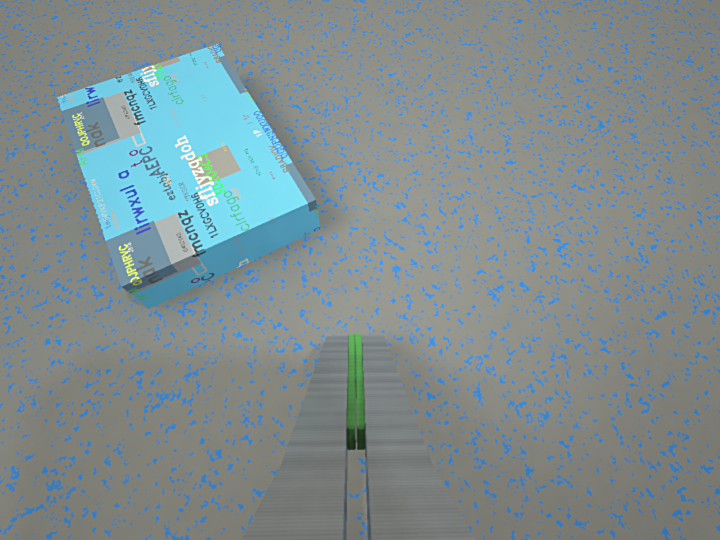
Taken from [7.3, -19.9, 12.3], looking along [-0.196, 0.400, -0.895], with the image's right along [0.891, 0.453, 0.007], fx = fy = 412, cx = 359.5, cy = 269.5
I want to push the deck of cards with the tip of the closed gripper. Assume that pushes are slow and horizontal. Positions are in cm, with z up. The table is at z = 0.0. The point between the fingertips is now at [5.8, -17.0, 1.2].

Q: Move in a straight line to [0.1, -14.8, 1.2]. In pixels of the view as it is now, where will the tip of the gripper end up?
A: [230, 208]

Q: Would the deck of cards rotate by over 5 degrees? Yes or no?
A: No
